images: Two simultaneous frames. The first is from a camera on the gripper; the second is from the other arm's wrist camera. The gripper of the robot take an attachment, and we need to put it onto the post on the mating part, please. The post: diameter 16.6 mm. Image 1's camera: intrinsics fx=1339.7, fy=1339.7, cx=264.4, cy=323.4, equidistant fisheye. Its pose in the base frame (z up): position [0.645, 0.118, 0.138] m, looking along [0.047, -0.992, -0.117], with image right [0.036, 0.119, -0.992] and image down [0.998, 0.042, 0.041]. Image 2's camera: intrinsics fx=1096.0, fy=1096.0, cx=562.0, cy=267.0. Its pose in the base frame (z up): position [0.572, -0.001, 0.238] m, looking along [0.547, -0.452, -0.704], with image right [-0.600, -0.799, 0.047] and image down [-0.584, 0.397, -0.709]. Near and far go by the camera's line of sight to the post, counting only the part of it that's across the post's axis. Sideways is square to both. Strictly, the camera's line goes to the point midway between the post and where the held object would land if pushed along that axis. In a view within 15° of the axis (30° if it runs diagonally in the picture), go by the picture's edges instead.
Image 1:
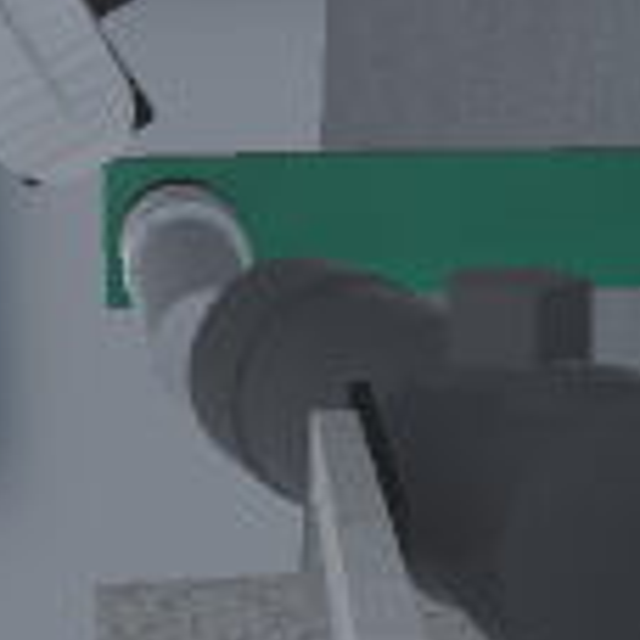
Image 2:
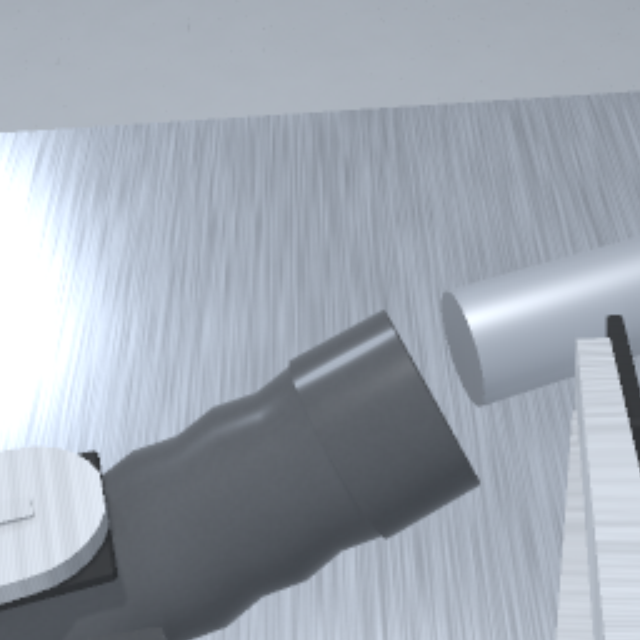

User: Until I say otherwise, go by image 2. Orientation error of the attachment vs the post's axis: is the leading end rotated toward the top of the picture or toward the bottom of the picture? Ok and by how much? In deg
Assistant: Up, 12.2 degrees
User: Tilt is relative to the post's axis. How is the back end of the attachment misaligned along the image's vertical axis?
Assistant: Tilted down
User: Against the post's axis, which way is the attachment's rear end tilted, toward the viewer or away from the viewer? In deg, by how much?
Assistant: Away, 10.5 degrees
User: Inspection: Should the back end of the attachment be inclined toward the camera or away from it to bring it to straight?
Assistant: The back end should be inclined 10.5° toward the camera.
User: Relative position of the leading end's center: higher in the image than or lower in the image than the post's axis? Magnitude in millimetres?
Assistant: Lower, 5.1 mm
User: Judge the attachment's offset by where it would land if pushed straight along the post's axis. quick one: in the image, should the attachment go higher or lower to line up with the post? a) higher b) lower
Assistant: a
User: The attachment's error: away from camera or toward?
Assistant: Away from the camera.
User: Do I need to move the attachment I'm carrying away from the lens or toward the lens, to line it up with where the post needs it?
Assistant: I need to move it toward the lens.
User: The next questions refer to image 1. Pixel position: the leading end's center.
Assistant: [292, 365]
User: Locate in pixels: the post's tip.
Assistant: [215, 351]
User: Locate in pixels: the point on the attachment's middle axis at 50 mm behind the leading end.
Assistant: [506, 476]
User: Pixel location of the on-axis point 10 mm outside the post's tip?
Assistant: [222, 374]
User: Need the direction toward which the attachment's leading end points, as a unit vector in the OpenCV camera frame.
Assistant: [-0.39, -0.18, 0.90]
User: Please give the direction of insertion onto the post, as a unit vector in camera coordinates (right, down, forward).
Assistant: [-0.12, -0.26, 0.96]
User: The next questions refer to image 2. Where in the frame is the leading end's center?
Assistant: [432, 396]
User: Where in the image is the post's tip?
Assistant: [462, 349]
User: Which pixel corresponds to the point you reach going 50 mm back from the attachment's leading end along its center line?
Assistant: [106, 579]
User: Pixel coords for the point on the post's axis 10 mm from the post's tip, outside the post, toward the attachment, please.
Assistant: [392, 370]
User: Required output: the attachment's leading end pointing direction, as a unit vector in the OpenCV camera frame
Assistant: [0.86, -0.48, 0.16]
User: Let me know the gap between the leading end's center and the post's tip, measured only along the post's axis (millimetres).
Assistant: 4.2 mm
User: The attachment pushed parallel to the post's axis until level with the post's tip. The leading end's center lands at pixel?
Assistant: [460, 387]
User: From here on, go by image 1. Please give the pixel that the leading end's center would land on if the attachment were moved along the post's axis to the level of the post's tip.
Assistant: [288, 356]
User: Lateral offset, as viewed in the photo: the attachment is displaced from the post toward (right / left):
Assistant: Right
